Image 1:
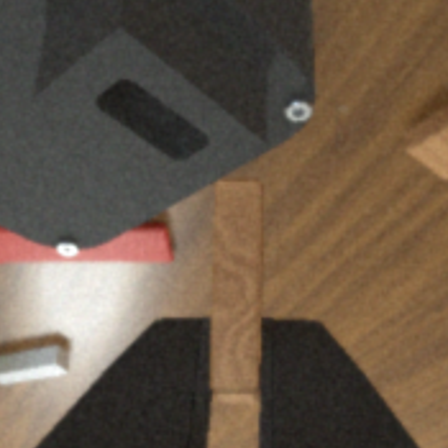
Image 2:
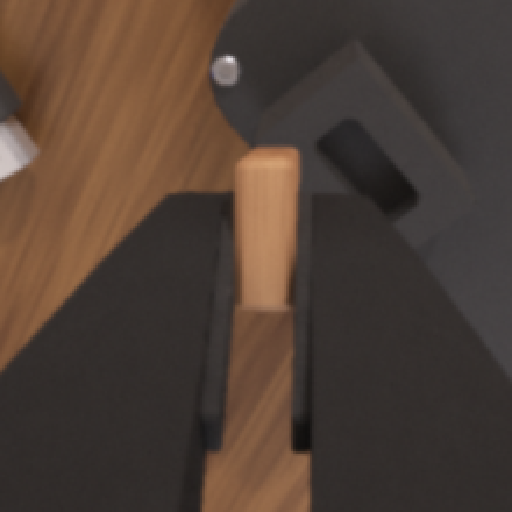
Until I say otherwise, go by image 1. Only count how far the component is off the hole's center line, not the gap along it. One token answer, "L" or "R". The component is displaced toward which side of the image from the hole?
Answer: R
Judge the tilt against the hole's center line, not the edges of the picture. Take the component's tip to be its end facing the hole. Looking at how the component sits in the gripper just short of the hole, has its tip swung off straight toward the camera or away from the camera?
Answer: Its tip has swung 16° toward the camera.
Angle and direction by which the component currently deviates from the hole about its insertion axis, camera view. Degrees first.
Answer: 41° clockwise
